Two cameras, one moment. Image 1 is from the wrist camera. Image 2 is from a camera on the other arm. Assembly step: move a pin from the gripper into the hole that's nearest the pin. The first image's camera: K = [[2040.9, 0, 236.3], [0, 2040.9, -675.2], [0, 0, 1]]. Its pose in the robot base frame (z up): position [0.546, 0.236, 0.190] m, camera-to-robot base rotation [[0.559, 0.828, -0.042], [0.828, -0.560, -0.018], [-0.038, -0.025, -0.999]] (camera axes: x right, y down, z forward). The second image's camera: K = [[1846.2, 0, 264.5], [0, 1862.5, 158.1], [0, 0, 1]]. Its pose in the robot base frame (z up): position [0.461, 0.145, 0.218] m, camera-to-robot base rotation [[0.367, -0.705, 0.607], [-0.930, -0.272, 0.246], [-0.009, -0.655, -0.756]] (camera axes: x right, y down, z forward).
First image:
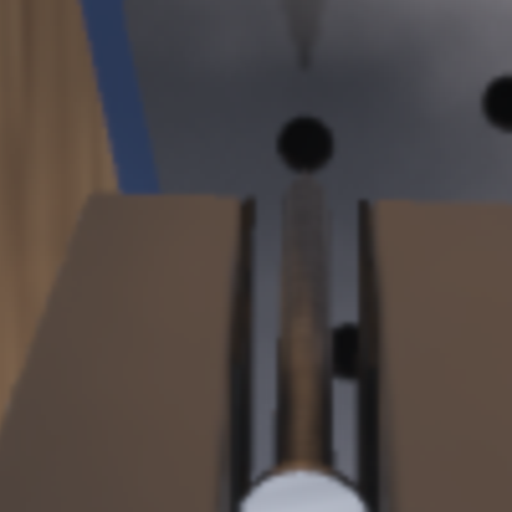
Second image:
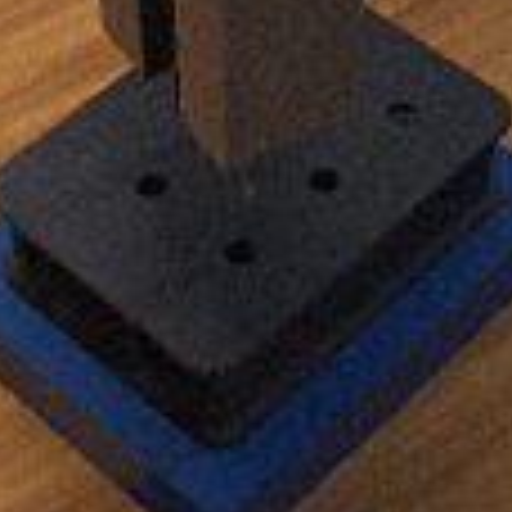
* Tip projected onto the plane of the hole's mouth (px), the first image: (306, 144)
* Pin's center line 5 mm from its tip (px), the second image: (237, 195)
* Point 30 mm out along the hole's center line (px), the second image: (234, 88)
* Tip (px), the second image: (238, 221)
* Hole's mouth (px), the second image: (239, 250)
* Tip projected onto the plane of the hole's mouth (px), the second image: (239, 250)
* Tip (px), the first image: (305, 174)
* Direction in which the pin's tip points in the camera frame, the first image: [0.04, 0.02, 1.00]
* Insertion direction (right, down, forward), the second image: [0.01, 0.65, 0.76]
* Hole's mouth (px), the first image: (305, 145)
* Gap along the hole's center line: 5.9 mm
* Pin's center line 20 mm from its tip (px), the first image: (304, 296)
